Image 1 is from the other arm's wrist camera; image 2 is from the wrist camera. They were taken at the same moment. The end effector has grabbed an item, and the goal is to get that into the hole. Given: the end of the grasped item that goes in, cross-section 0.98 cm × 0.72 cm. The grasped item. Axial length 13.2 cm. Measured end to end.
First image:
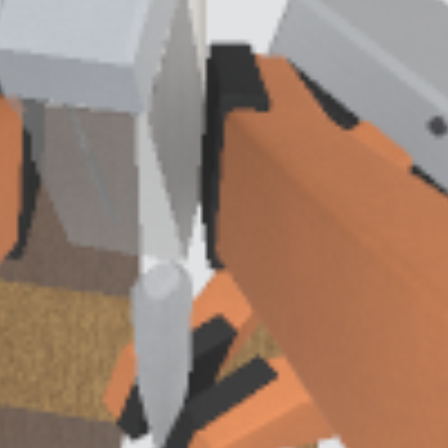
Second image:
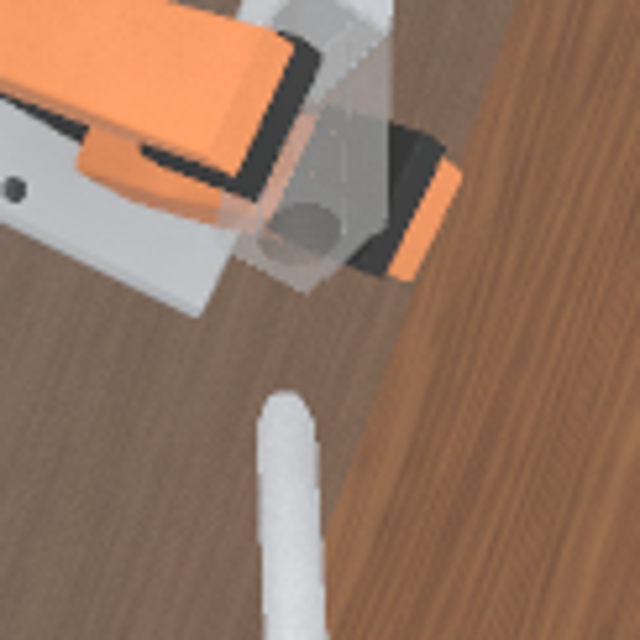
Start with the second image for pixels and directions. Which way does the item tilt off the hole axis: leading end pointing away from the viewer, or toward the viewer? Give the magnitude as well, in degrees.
toward, 4°
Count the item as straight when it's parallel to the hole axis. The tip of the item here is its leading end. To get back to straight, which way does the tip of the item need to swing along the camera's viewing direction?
Away from the camera
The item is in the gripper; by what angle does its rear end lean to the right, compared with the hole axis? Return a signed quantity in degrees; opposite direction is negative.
5
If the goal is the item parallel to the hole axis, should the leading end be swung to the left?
no
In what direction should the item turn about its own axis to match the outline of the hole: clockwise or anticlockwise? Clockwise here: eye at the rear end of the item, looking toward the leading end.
clockwise
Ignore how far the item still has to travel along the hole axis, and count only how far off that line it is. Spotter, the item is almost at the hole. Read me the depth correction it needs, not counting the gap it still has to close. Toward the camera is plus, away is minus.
+1.8 mm
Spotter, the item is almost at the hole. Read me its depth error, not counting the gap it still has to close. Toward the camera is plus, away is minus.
-1.8 mm
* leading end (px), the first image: x=161, y=280
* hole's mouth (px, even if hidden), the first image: x=143, y=189
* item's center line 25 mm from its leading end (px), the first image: x=162, y=337
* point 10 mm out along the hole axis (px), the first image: x=153, y=221
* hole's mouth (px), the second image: x=299, y=235
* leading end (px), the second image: x=284, y=405
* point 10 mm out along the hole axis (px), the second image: x=296, y=293
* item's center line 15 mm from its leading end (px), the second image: x=289, y=511
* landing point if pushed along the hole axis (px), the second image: x=294, y=244
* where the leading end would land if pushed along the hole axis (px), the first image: x=136, y=201
